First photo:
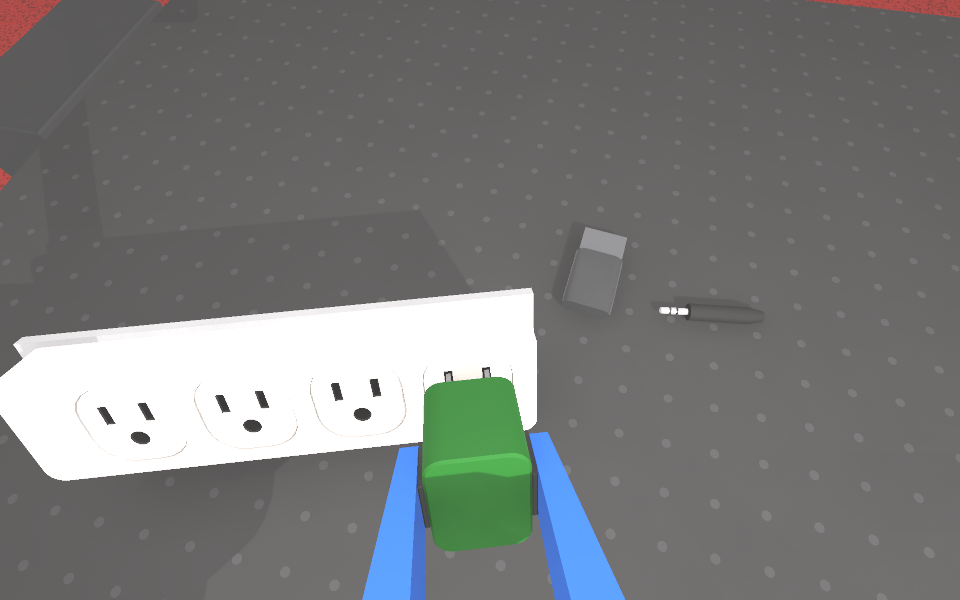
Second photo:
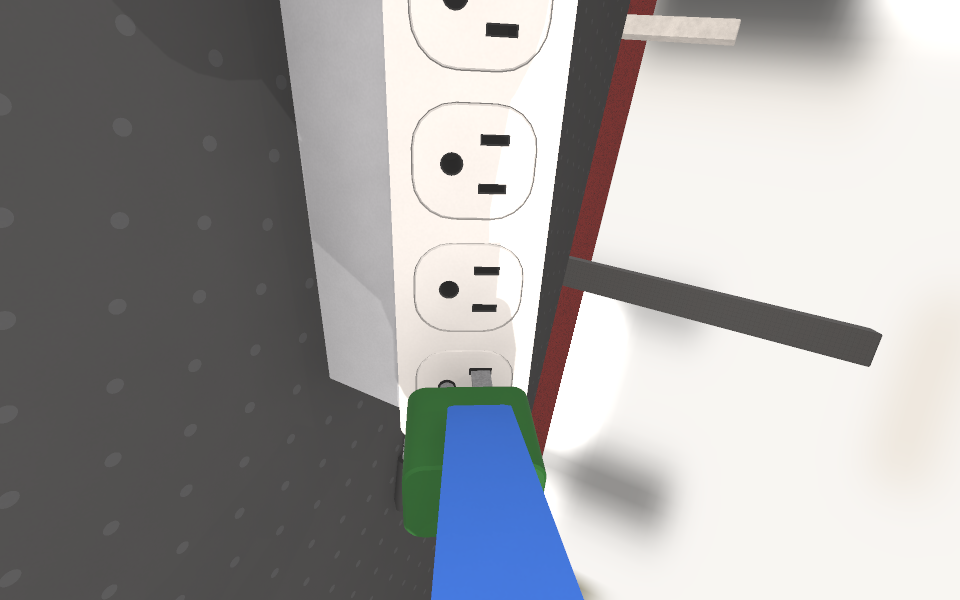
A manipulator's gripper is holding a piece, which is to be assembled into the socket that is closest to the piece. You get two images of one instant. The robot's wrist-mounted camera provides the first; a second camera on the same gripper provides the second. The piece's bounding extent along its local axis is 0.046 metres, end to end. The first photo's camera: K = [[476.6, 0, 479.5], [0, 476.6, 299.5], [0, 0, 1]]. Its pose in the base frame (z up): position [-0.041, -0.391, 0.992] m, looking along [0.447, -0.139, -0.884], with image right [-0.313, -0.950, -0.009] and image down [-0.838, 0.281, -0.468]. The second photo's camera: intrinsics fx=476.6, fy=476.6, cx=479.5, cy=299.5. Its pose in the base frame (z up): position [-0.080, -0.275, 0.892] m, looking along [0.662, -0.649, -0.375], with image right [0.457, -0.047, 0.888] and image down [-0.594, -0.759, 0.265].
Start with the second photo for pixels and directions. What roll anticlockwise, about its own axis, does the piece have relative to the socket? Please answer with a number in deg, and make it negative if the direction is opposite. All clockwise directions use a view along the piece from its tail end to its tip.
0.0
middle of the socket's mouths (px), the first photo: x=469, y=389
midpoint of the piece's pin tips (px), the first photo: x=469, y=390
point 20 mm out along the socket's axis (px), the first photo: x=473, y=433
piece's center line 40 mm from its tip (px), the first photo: x=478, y=489
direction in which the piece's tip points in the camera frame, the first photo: [-0.08, -0.50, 0.86]
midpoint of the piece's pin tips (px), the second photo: x=464, y=386
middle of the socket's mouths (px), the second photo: x=464, y=386
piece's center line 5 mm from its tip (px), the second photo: x=465, y=396
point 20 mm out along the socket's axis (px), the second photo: x=467, y=429
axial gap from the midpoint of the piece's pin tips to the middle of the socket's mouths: 0.2 mm
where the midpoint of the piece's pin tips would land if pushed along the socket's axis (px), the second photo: x=464, y=386
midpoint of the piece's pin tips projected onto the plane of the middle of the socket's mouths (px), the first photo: x=469, y=389
